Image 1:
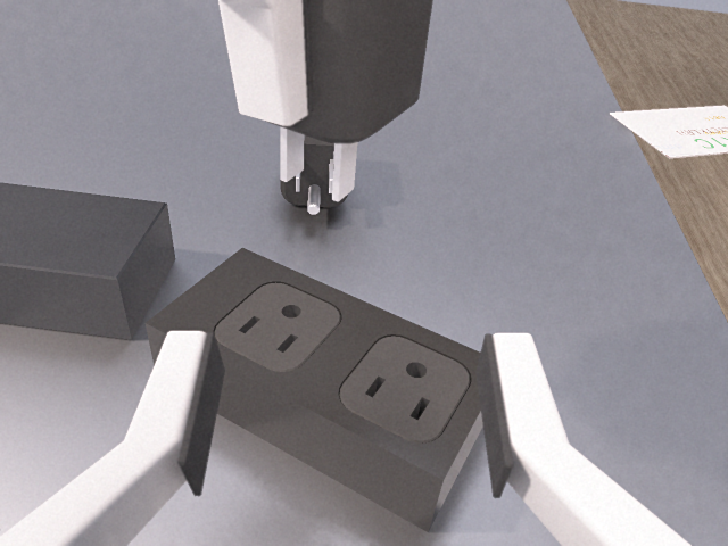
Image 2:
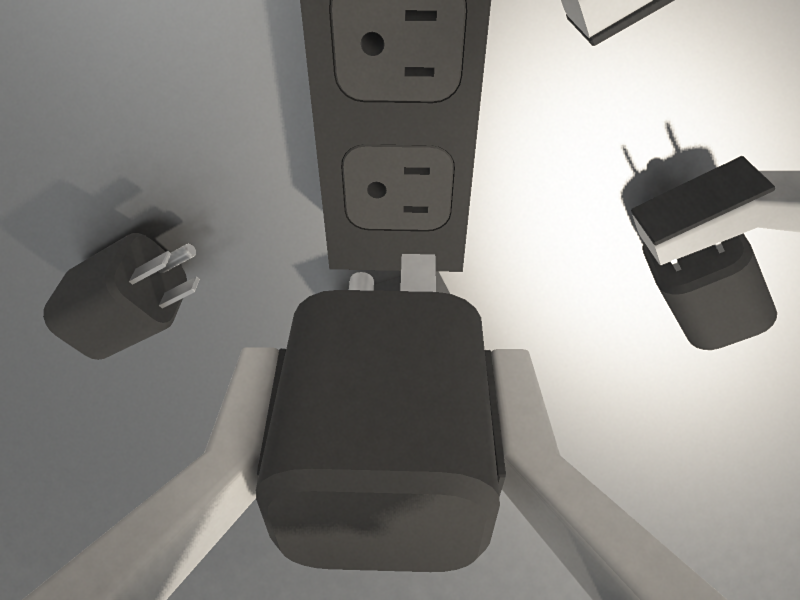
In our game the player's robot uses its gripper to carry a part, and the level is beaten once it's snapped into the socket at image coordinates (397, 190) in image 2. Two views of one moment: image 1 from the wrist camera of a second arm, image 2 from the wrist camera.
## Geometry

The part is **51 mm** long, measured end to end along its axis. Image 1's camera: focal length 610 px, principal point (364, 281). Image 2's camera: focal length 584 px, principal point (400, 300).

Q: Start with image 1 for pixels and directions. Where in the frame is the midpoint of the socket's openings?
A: (279, 323)
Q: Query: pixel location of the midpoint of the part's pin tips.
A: (330, 175)
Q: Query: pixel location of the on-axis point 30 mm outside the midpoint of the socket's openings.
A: (278, 235)
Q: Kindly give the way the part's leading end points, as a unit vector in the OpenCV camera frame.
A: [-0.08, 0.76, 0.64]
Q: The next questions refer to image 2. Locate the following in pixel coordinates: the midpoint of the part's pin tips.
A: (391, 280)
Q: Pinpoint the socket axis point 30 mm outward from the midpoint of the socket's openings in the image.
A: (394, 260)
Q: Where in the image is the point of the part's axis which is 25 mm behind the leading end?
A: (386, 381)
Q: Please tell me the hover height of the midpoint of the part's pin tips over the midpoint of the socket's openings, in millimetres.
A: 52.2
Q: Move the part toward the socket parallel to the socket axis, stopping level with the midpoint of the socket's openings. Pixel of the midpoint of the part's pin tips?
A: (399, 144)
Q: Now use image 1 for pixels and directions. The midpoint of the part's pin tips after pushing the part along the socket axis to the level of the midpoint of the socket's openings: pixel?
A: (321, 344)
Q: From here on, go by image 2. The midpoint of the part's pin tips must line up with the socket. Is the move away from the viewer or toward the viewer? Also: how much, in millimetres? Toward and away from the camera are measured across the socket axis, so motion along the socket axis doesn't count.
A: 14.1 mm away
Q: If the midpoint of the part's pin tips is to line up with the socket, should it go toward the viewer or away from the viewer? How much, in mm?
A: 14.1 mm away
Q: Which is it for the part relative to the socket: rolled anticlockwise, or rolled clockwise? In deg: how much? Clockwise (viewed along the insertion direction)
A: 0.0°
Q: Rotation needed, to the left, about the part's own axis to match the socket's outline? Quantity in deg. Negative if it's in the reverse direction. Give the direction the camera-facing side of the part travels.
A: 0.0
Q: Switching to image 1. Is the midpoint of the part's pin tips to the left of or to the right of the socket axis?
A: Right
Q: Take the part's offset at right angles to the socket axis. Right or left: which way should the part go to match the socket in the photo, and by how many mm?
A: Left, 11.6 mm
